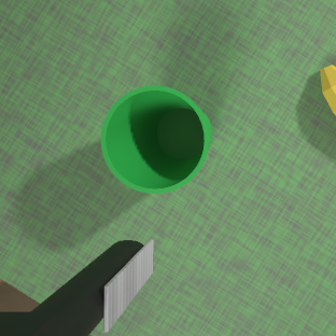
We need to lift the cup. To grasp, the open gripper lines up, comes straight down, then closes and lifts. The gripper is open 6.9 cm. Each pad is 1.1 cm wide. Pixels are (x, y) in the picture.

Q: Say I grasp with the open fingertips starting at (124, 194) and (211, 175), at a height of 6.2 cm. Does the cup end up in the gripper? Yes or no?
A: No
